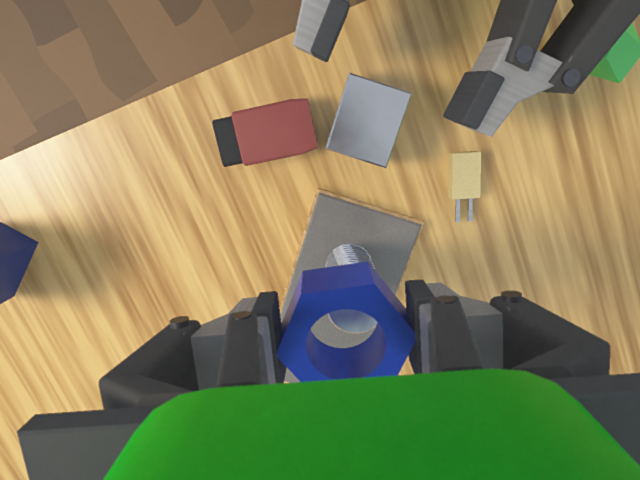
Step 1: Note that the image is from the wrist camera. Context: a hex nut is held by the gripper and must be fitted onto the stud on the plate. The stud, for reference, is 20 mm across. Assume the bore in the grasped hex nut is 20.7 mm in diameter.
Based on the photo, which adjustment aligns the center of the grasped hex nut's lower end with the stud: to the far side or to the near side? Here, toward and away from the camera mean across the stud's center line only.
far side
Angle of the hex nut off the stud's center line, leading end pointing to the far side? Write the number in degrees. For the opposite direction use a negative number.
-3
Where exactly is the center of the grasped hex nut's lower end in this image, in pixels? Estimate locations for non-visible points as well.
[342, 316]
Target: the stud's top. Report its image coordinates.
[355, 306]
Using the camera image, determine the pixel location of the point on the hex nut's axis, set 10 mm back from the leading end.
[344, 332]
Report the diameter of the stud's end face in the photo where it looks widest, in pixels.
56
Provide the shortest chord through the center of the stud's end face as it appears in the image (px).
52
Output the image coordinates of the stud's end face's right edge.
[383, 303]
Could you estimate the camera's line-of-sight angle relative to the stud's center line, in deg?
22
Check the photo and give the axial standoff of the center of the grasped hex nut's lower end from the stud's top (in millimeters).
14.1
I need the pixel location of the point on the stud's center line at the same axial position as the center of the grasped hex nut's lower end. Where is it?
[358, 325]
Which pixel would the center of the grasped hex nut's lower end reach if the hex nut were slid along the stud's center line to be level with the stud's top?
[341, 299]
